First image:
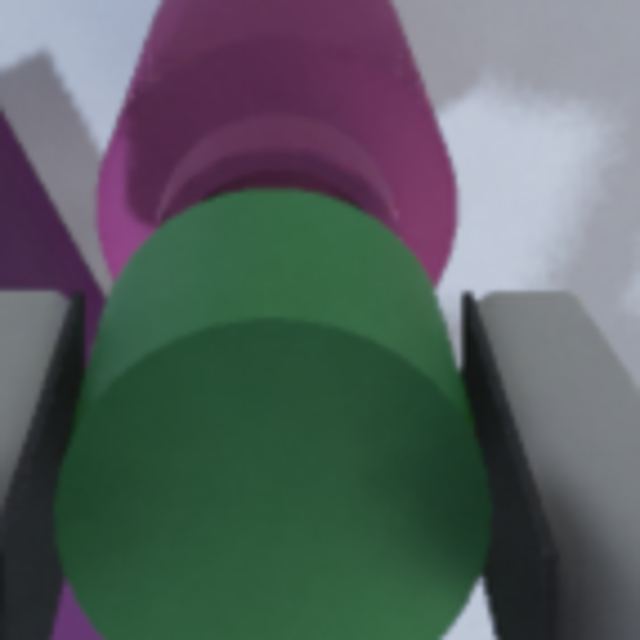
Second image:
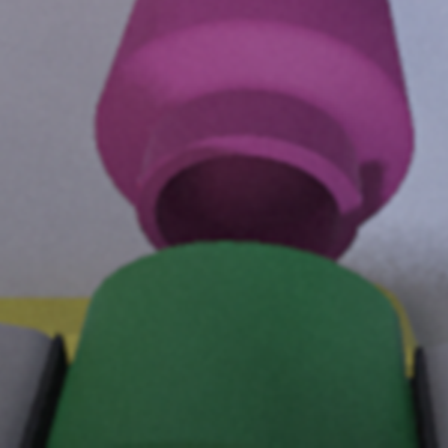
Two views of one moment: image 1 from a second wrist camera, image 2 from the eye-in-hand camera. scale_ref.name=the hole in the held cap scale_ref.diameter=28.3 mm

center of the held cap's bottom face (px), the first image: (273, 352)
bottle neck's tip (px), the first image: (277, 268)
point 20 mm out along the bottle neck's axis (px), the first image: (278, 367)
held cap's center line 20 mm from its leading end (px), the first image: (273, 488)
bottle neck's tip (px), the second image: (247, 220)
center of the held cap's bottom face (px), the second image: (243, 338)
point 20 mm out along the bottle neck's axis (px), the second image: (237, 342)
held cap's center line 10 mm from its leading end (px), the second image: (238, 411)
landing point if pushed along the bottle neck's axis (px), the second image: (251, 225)
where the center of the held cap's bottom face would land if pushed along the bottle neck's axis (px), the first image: (273, 261)
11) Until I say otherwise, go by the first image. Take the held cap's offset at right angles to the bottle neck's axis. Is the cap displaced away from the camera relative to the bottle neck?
No
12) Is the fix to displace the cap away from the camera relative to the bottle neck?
Yes
